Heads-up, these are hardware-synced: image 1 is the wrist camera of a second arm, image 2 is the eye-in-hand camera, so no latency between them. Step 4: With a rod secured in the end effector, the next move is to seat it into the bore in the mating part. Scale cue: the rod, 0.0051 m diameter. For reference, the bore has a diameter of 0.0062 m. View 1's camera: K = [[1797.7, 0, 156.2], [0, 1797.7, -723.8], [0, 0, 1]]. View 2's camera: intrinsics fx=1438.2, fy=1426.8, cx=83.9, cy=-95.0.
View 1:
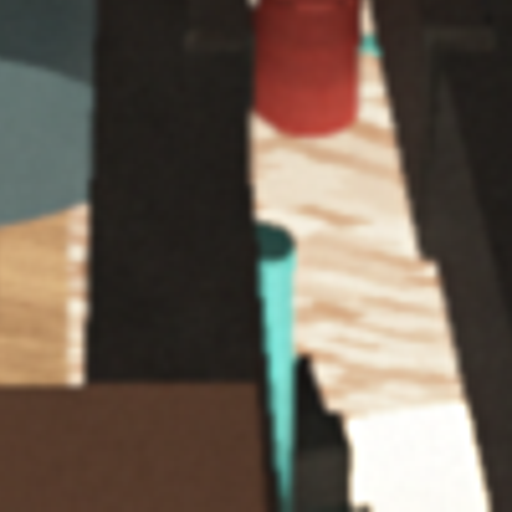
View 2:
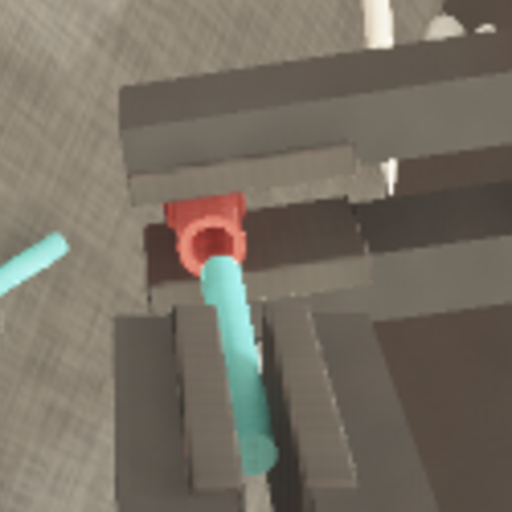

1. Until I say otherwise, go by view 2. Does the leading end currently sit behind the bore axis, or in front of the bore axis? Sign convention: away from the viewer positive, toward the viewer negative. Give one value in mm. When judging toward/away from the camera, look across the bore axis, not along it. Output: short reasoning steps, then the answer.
View 2: leading end at [220, 273], bore at [212, 247]
View 1: leading end at [267, 241], bore at [306, 103]
Let g be the gap along the axis, d the offset away from view 2's camera, and s the offset to the right in view 2
s ≈ 0.5 mm
In view 2 it looks 3.3 mm out along the axis: 0.46 g + 0.89 d = 3.3
In view 1 it looks 11.0 mm out along the axis: 0.81 g - 0.05 d + 0.59 s = 11.0
Solving: g = 13.0 mm, d = -3.0 mm
=> -3.0
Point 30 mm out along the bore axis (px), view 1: [298, 405]
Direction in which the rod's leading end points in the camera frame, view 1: [0.01, -0.98, -0.21]
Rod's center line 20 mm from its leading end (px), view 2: [235, 356]
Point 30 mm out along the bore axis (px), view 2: [234, 366]
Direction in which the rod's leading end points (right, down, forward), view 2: [0.01, -0.24, 0.97]
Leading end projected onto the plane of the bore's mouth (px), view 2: [211, 226]
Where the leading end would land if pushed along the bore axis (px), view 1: [269, 106]
